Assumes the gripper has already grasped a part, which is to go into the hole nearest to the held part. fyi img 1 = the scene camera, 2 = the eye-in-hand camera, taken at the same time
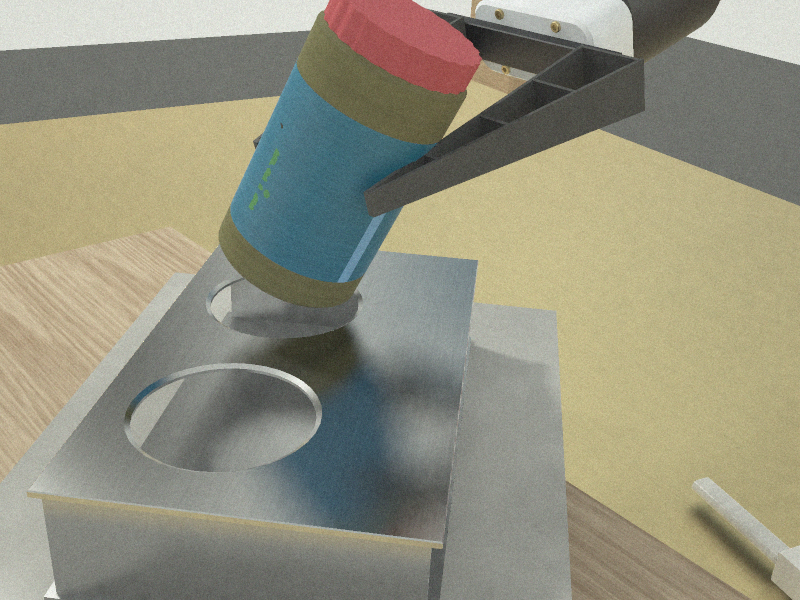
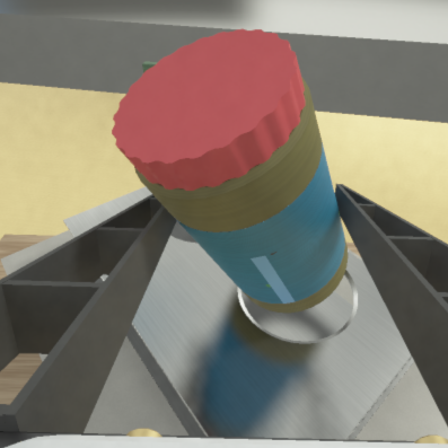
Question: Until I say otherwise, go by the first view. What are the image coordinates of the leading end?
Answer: (286, 262)
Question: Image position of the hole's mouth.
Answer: (285, 300)
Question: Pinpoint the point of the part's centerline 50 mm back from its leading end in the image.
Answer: (335, 167)
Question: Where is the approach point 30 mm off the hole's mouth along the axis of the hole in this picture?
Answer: (284, 238)
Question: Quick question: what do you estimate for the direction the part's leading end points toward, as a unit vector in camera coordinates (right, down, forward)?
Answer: [-0.46, 0.75, 0.48]
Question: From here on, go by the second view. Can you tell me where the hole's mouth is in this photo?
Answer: (297, 287)
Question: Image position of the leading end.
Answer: (289, 256)
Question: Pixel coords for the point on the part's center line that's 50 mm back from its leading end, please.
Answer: (263, 207)
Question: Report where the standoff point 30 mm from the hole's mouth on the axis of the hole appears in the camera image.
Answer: (303, 251)
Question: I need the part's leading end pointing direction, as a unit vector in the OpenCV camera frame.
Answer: [0.32, 0.58, 0.75]
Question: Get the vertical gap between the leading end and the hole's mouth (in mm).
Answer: 22.1 mm
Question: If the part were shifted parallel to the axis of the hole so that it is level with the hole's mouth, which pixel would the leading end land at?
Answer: (286, 282)
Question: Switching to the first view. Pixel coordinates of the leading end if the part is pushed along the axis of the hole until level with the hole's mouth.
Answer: (286, 307)
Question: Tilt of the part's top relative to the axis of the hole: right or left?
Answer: right
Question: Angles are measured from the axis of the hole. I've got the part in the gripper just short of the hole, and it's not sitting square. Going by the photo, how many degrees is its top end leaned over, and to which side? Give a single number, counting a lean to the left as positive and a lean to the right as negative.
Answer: -24°
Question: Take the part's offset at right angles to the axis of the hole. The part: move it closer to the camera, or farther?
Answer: Farther
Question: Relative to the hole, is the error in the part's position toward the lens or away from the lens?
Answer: Toward the lens
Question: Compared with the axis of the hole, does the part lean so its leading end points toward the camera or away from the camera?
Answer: away
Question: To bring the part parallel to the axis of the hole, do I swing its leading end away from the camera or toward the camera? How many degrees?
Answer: toward, 9°
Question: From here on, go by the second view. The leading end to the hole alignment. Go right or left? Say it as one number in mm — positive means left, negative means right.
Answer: -6.7
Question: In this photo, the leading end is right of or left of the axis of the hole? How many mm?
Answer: left, 6.7 mm
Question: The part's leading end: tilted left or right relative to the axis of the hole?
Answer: right
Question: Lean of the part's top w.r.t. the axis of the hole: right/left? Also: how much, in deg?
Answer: left, 16°
